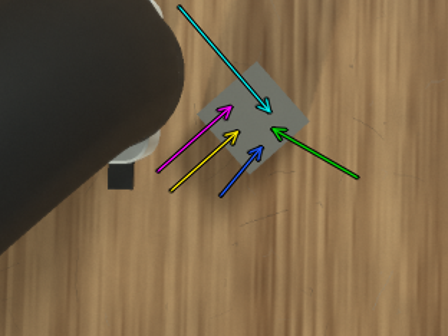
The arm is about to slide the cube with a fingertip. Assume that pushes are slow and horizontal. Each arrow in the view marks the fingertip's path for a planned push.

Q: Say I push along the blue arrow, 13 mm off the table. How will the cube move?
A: It slides, and turns counterclockwise by about 35° (seen from above).
